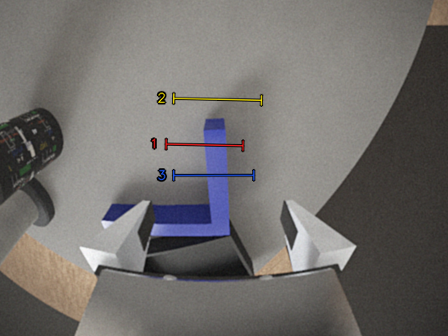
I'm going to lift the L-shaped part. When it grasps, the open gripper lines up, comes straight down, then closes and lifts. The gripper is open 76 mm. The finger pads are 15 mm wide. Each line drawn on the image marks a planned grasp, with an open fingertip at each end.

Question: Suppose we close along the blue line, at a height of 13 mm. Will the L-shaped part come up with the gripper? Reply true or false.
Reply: true
